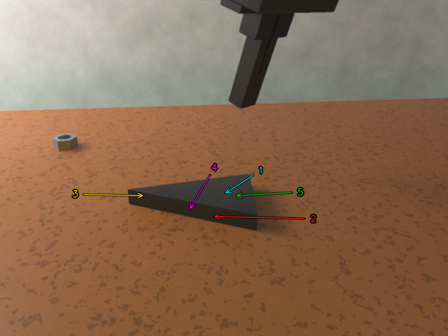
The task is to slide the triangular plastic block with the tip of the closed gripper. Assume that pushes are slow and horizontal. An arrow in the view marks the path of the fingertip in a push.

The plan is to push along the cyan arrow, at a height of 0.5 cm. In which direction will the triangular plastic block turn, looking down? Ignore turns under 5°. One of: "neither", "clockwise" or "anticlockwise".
clockwise
